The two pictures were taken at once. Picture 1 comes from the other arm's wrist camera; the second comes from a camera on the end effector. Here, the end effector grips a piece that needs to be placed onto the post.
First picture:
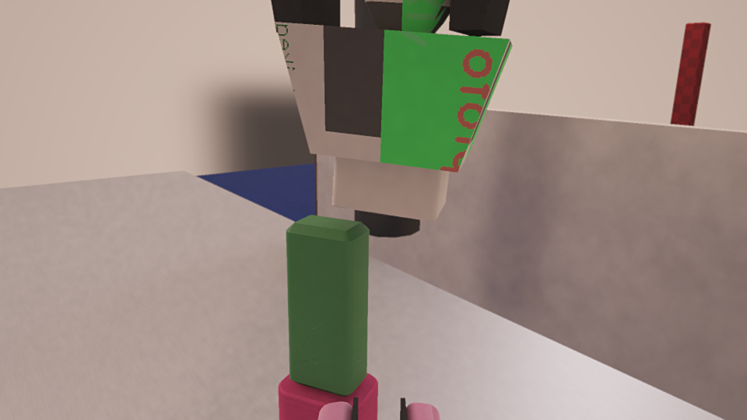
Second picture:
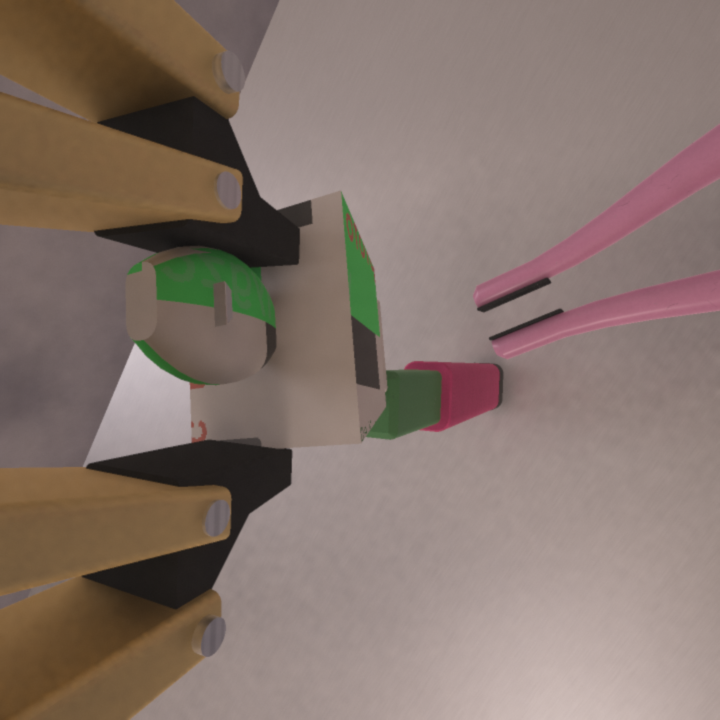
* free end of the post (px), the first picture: (327, 222)
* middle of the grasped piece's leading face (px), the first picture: (390, 204)
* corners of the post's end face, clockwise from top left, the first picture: (293, 222), (310, 214), (361, 221), (346, 230)
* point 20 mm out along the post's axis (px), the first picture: (327, 134)
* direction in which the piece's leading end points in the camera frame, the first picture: [-0.08, 0.96, 0.28]
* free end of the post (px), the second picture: (374, 405)
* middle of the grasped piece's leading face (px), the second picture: (352, 349)
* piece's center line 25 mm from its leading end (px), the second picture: (296, 336)
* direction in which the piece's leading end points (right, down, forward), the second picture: [0.43, 0.08, 0.90]
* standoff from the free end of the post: 4.8 mm
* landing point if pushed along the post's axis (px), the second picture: (360, 350)
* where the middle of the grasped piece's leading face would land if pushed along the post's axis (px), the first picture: (390, 225)
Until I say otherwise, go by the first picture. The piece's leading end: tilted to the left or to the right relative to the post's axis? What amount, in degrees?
4 degrees left
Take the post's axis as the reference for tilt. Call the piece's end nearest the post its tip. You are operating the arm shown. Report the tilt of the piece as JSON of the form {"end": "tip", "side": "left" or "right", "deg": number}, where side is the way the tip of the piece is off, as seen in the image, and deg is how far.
{"end": "tip", "side": "left", "deg": 4}
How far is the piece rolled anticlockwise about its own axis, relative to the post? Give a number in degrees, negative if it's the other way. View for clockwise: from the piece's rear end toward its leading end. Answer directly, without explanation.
+9
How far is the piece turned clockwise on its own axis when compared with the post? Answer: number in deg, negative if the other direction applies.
-9
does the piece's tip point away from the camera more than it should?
yes
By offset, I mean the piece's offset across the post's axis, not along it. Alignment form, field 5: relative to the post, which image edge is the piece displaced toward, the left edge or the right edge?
Right edge
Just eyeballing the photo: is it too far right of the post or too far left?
It's too far right.
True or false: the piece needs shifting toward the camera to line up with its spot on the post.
False
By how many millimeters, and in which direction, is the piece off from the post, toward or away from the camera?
1.8 mm toward the camera
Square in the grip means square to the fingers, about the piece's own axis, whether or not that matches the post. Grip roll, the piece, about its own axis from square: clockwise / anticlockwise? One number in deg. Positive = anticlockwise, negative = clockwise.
+9
